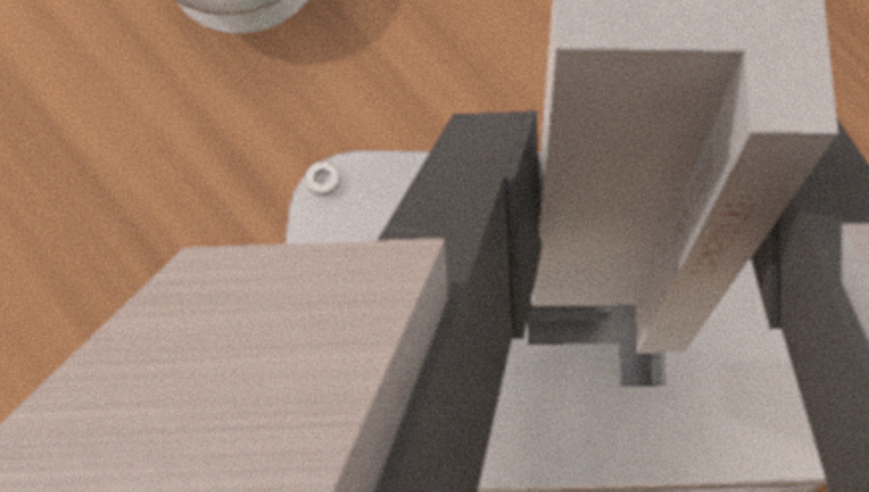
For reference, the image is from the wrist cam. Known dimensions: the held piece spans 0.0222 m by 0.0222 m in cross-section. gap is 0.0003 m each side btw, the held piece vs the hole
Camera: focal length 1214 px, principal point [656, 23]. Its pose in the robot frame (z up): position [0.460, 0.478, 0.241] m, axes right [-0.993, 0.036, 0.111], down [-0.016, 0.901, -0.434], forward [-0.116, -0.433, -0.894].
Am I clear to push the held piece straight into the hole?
Yes. It's lined up and straight, so push it straight in.
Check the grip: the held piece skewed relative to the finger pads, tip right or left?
left
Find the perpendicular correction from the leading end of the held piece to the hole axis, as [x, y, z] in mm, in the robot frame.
[0.0, 0.3, 0.0]
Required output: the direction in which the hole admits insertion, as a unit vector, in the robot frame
[0.00, 0.00, -1.00]
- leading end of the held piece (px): [607, 277]
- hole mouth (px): [596, 317]
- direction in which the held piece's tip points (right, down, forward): [-0.11, 0.43, 0.90]
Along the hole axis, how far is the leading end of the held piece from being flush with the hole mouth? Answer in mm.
Unclear from nearly end-on: probably 21 to 43 mm. A look from the side would settle it.
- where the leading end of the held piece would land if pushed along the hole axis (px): [596, 315]
